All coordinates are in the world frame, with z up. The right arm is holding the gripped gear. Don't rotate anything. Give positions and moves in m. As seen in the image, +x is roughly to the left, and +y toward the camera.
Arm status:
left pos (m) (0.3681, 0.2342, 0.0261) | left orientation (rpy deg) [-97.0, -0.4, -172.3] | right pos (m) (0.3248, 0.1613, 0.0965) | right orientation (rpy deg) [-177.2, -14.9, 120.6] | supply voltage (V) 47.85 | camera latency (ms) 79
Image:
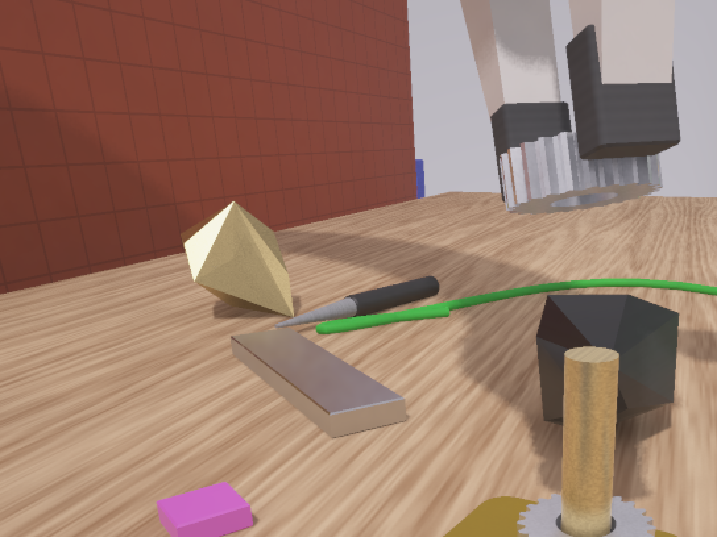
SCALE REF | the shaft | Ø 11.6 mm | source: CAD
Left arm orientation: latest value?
[-97.0, -0.4, -172.3]
